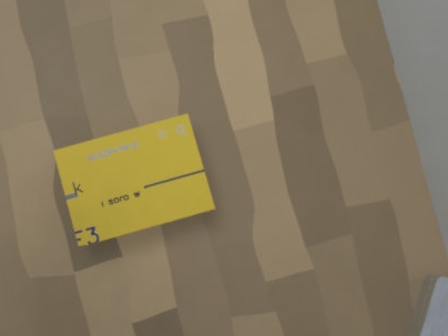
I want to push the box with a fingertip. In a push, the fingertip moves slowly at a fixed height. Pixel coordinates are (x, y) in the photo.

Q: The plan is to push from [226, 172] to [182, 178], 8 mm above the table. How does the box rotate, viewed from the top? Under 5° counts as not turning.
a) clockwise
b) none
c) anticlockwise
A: b
